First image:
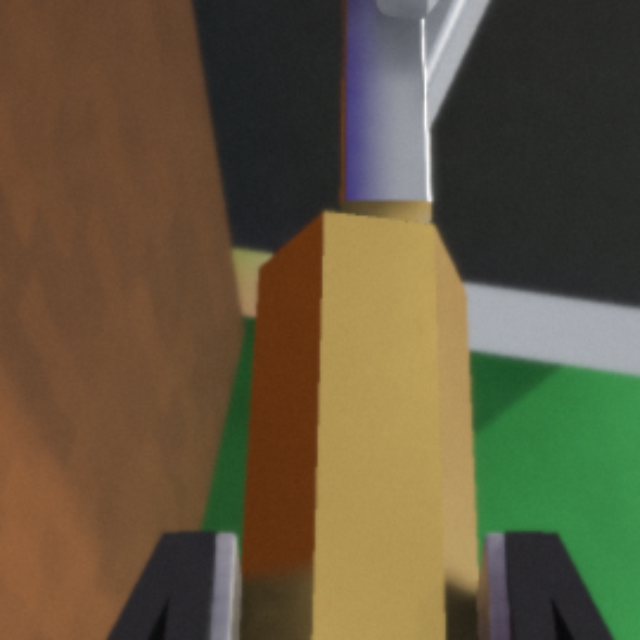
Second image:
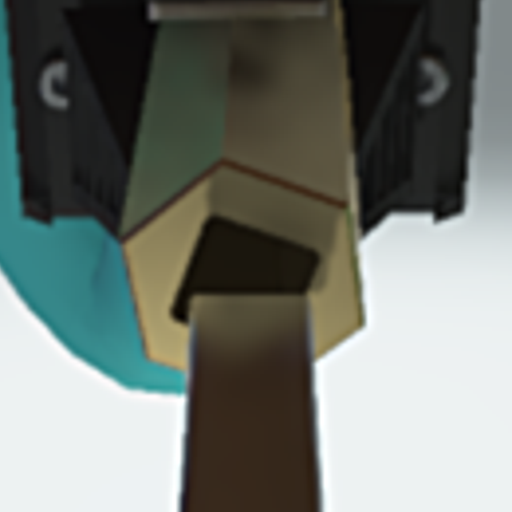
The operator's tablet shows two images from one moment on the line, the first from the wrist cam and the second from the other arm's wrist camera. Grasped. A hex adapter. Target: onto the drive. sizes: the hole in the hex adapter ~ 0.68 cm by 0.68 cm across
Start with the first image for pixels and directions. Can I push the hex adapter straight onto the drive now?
No. Twist the hex adapter 20.6° clockwise, as seen from its rear end. Move the hex adapter 1.6 mm right. Then guide it straight on.
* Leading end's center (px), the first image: [363, 276]
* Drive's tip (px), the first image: [385, 232]
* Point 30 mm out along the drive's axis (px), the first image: [390, 606]
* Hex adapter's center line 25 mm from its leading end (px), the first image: [361, 599]
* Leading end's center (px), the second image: [244, 286]
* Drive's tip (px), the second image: [251, 349]
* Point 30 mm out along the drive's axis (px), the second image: [251, 144]
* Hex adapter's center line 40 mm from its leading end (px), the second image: [255, 48]
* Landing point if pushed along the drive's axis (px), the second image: [244, 322]
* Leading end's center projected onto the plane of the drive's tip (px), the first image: [363, 228]
